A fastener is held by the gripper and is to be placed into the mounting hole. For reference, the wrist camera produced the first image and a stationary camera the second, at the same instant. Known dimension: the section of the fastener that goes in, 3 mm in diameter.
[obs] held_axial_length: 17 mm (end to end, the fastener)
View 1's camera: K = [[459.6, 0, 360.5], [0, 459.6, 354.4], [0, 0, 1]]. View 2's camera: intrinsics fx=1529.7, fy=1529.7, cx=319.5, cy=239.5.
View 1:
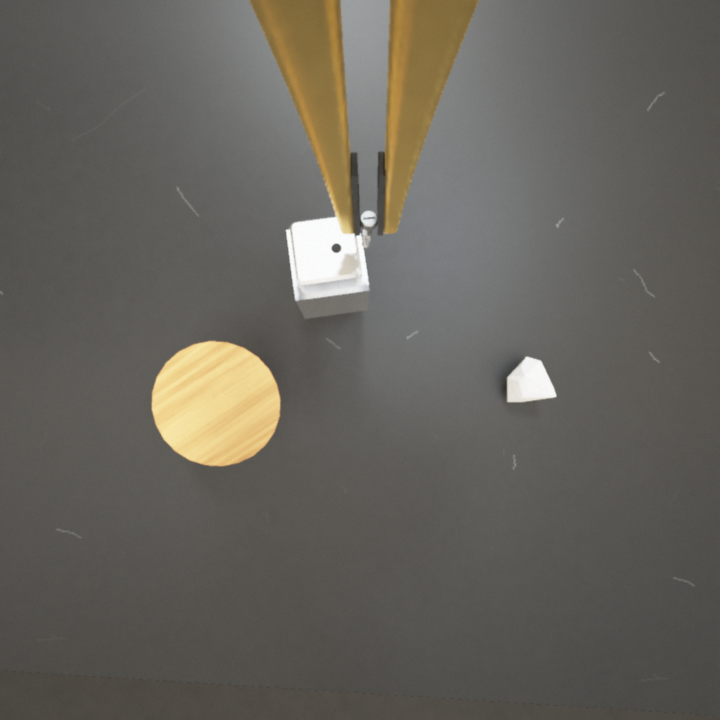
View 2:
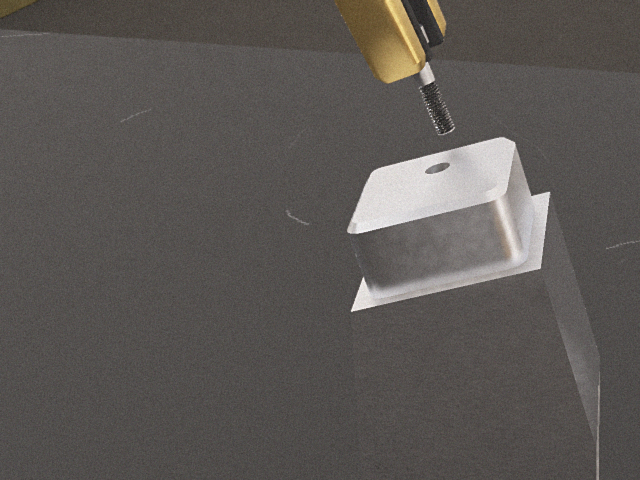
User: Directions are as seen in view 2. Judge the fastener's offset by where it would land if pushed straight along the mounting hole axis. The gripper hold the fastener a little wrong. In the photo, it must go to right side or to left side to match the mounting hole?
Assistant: Left side
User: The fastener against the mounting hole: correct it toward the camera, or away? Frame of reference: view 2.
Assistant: toward the camera
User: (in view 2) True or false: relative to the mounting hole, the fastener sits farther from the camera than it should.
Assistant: True
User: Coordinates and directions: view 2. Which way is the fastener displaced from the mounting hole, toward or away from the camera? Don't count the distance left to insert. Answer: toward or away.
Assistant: away
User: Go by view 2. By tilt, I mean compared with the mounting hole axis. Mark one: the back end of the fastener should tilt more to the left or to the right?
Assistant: right
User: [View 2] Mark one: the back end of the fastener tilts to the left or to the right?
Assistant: left
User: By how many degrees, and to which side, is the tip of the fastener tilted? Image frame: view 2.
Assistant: 4° to the right
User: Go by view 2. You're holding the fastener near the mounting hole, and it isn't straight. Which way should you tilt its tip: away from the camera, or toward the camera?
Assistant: away
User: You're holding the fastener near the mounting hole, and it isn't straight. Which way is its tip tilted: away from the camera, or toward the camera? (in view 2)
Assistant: toward
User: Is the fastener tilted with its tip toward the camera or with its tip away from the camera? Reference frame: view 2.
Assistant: It's tilted 5° with its tip toward the camera.
